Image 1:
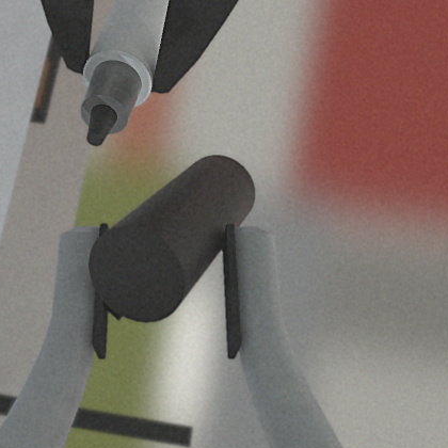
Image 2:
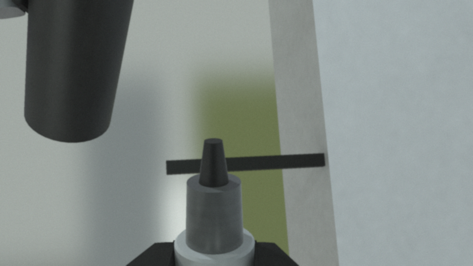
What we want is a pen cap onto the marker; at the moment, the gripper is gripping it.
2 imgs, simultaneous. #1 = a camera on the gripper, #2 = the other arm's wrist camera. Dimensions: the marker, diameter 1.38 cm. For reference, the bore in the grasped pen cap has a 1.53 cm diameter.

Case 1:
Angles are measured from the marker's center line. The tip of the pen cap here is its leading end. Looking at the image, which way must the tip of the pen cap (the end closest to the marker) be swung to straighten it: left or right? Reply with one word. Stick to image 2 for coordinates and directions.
right

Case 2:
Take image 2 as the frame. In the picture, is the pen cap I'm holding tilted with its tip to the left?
Yes

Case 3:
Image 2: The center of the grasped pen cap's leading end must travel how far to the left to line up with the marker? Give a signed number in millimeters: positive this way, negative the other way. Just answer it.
-30.9

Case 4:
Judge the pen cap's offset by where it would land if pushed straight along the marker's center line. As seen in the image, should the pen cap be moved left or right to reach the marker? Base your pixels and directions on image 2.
Right

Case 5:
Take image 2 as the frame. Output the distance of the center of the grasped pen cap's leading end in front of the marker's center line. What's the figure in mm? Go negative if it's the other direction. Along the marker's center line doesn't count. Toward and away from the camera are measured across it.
-8.5

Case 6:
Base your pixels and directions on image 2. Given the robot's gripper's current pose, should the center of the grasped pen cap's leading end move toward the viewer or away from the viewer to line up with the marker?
toward

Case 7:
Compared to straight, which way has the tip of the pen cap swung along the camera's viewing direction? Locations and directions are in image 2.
Away from the camera
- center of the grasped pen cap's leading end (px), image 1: (219, 190)
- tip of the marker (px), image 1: (94, 140)
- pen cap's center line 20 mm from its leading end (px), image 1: (190, 219)
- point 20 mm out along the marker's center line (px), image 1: (72, 199)
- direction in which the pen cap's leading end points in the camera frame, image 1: [0.38, -0.31, 0.87]
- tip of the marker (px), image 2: (213, 140)
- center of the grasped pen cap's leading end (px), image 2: (68, 116)
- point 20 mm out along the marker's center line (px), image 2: (212, 48)
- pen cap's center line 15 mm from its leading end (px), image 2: (75, 59)
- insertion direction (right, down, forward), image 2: [0.00, 0.96, 0.29]
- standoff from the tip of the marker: 5.1 mm
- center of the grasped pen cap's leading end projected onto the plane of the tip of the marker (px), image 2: (71, 138)
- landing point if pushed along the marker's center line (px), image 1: (221, 176)

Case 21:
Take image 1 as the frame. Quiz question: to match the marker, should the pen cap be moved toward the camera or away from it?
Toward it

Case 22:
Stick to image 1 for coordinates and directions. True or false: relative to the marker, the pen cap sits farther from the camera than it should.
True
